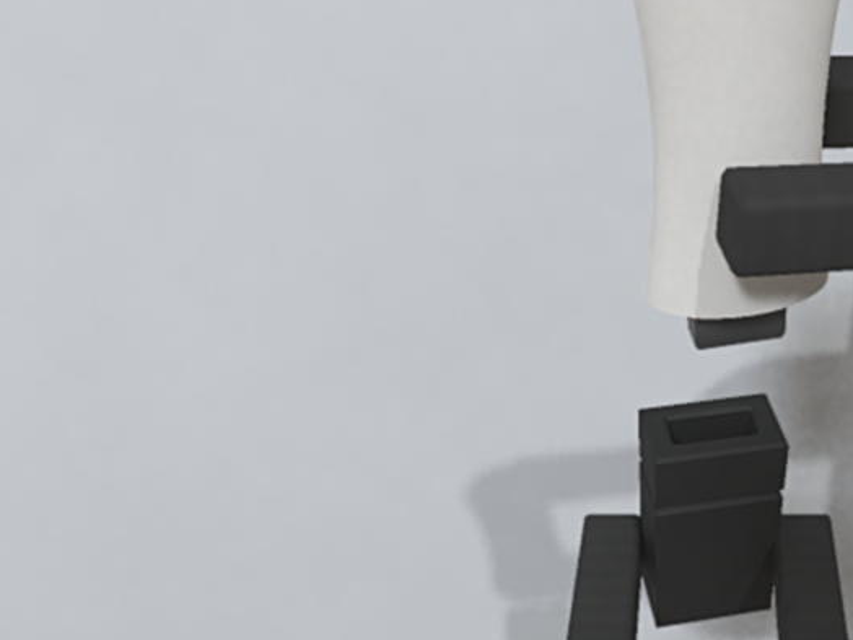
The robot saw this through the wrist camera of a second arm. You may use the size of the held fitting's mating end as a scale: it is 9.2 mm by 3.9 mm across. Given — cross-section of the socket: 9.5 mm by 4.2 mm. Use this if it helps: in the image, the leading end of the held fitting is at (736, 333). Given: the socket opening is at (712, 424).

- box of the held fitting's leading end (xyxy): [689, 316, 784, 350]
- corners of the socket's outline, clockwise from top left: (665, 418), (750, 407), (760, 431), (673, 443)
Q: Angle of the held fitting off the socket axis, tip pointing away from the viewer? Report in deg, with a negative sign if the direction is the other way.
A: 1
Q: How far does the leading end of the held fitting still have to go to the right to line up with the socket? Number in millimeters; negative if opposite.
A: -2
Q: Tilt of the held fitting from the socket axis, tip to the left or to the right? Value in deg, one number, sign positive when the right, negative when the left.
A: 3
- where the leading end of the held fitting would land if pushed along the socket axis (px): (730, 427)
